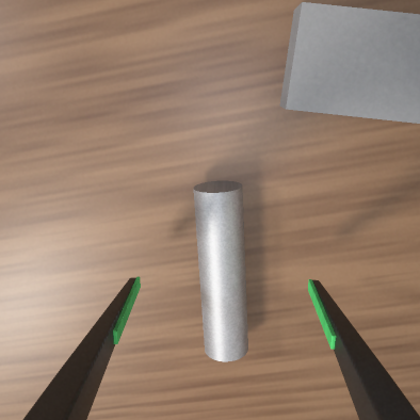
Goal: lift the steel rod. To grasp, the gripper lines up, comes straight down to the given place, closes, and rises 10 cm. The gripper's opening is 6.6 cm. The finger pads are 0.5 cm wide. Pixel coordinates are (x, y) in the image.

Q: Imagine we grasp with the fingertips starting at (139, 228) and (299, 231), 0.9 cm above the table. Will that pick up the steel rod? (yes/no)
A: yes
